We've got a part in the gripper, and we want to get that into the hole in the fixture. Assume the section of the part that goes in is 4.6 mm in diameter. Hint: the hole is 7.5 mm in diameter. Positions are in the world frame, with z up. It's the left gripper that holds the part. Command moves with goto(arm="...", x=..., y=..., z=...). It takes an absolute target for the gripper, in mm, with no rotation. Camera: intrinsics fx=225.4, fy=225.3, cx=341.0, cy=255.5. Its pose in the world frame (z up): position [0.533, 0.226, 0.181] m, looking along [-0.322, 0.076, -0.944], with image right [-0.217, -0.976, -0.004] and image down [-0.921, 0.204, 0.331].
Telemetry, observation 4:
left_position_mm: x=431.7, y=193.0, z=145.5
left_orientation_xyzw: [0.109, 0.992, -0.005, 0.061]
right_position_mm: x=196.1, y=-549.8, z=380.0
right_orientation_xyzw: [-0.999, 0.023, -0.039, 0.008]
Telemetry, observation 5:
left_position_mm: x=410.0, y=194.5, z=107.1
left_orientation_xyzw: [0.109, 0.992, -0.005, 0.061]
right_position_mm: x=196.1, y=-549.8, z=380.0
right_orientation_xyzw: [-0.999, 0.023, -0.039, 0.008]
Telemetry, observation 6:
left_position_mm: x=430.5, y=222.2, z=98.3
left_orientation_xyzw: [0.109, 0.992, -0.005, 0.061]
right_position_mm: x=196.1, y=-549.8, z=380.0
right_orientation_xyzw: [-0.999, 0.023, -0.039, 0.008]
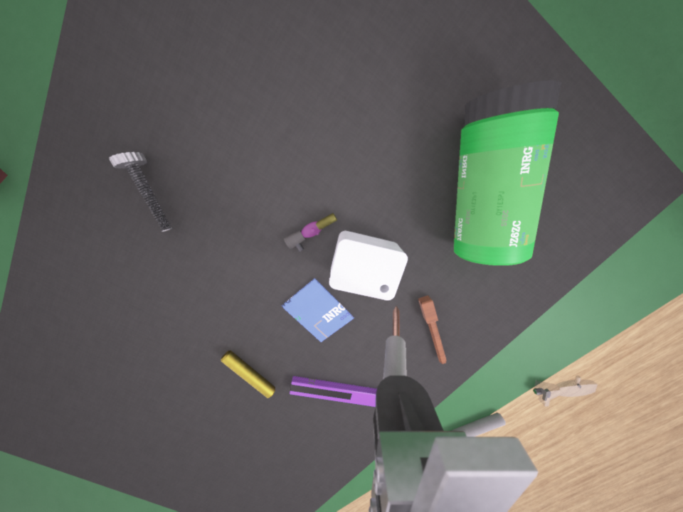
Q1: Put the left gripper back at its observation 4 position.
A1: goto(arm="left", x=431.7, y=193.0, z=145.5)
